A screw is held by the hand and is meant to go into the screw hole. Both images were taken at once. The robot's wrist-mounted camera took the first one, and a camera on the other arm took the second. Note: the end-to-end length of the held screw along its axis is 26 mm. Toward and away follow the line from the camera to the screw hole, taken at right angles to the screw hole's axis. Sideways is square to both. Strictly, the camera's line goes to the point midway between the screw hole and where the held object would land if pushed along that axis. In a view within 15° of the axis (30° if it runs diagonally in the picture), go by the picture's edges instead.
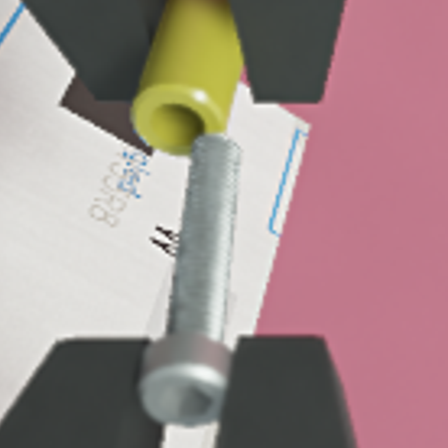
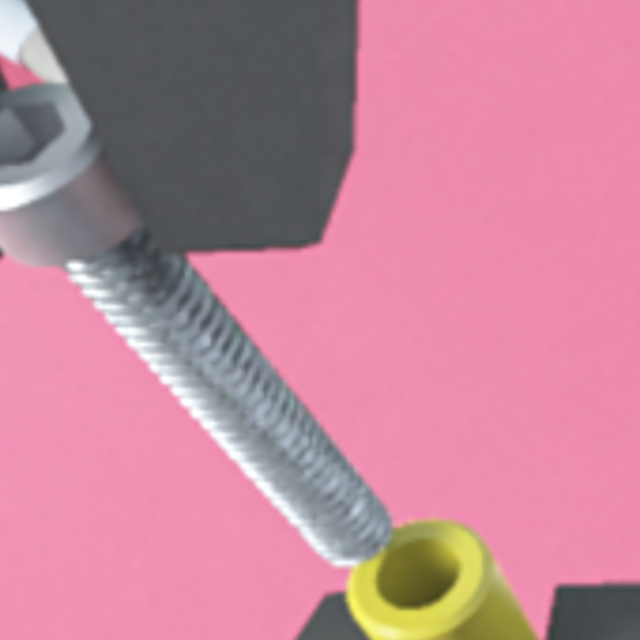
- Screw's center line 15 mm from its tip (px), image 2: (194, 342)
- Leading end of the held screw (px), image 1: (216, 151)
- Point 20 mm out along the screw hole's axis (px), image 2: (243, 305)
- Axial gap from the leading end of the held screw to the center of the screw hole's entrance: 1.2 mm
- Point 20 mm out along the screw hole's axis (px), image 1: (126, 305)
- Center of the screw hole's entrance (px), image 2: (418, 573)
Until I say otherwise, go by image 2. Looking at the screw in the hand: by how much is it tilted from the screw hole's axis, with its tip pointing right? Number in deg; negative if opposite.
4
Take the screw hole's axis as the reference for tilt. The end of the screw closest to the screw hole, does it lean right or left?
It leans right.
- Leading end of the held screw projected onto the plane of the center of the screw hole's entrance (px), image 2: (366, 548)
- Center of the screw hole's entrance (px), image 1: (178, 125)
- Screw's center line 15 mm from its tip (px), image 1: (200, 282)
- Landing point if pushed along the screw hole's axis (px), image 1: (219, 141)
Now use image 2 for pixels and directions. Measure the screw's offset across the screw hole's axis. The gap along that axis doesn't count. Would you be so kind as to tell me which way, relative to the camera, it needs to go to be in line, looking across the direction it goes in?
Toward the camera
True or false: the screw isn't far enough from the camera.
False
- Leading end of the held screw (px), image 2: (357, 535)
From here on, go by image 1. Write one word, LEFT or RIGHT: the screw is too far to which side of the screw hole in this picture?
RIGHT
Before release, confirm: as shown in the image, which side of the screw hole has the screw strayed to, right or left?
Right
